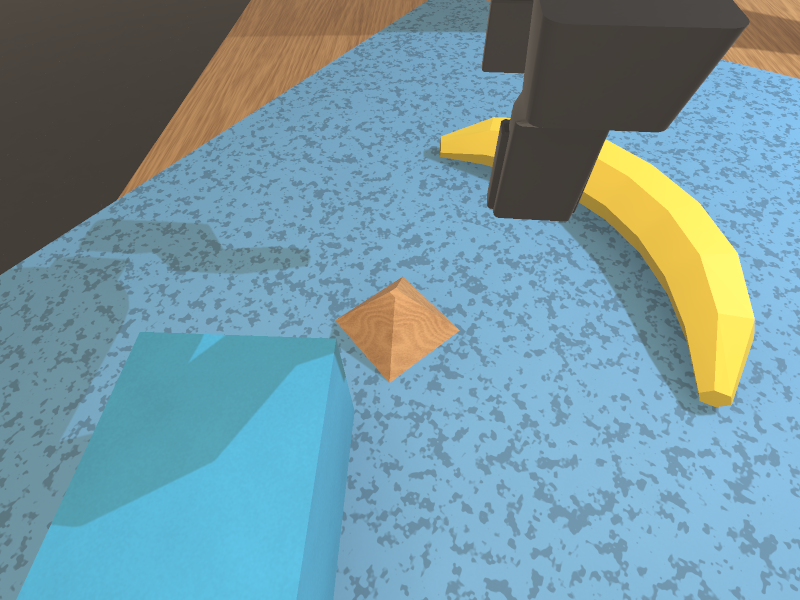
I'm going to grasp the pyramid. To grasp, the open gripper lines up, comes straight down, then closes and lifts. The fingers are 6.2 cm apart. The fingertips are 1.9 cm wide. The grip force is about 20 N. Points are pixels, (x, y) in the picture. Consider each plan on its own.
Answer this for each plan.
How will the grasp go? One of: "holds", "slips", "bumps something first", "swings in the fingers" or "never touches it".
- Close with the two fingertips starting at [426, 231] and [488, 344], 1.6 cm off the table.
never touches it
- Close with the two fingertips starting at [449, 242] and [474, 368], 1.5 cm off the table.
never touches it
